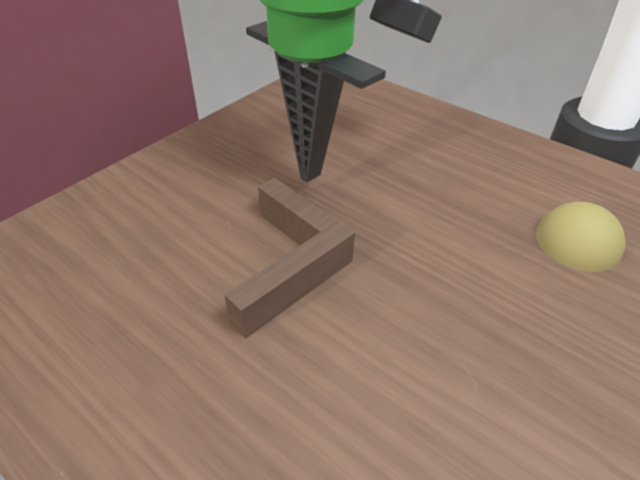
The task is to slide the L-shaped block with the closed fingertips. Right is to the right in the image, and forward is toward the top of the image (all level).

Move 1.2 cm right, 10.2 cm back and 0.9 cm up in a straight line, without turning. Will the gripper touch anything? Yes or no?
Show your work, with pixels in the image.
Path of the gripper's tip: [310, 176] to [325, 252]
Height above the table: 1.9 cm to 2.8 cm
After 4.3 cm, a finger hits the L-shaped block at [311, 203].
Answer: Yes
